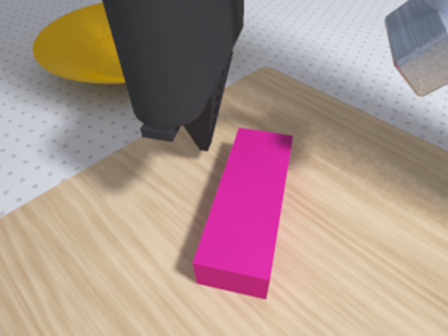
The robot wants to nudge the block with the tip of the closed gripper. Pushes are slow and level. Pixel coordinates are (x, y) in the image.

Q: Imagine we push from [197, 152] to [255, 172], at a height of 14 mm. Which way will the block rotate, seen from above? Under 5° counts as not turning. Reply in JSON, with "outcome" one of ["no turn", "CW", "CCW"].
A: {"outcome": "CW"}
